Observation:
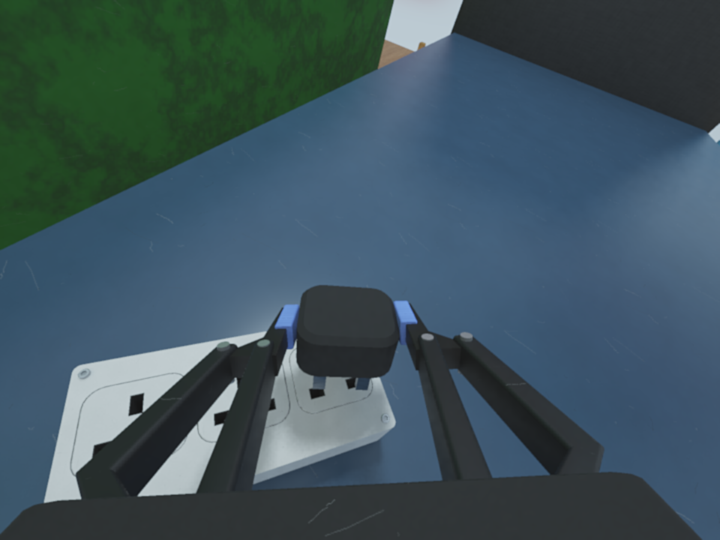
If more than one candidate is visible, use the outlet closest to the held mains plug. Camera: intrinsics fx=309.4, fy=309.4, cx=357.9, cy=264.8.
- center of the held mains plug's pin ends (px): (340, 371)
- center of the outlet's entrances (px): (331, 371)
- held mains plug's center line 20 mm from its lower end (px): (343, 346)
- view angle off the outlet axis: 23°
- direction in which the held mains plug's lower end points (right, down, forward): [-0.13, 0.83, 0.54]
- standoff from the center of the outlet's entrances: 17.8 mm
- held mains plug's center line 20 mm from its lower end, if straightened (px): (347, 355)
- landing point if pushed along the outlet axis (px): (334, 383)
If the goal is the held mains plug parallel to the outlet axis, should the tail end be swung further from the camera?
no
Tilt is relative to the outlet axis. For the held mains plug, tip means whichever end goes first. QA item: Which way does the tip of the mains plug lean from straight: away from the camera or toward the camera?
The tip leans 13° toward the camera.
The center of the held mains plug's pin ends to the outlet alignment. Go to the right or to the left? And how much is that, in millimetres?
left, 4.6 mm
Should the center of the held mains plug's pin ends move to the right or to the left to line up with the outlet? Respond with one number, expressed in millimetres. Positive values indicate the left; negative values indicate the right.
+4.6
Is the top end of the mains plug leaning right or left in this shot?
Left.
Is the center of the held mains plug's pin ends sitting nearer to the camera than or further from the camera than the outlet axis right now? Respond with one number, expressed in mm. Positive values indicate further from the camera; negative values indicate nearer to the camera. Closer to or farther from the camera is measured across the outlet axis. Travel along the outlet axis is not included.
-5.3
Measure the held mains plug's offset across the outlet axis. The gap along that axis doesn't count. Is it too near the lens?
Yes
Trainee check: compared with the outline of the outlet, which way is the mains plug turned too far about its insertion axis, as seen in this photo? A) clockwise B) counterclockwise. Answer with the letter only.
A
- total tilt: 16°
